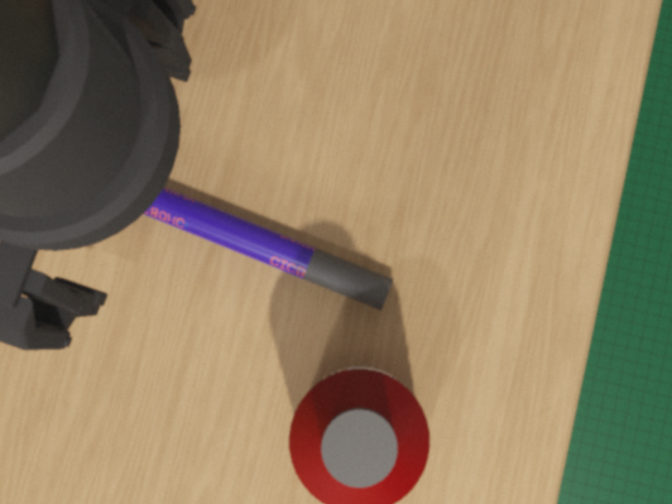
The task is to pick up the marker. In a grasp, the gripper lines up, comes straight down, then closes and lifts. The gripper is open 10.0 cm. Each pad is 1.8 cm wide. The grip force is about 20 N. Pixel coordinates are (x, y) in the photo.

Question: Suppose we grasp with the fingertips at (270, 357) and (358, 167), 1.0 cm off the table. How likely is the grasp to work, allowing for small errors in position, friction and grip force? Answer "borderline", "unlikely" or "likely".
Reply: borderline
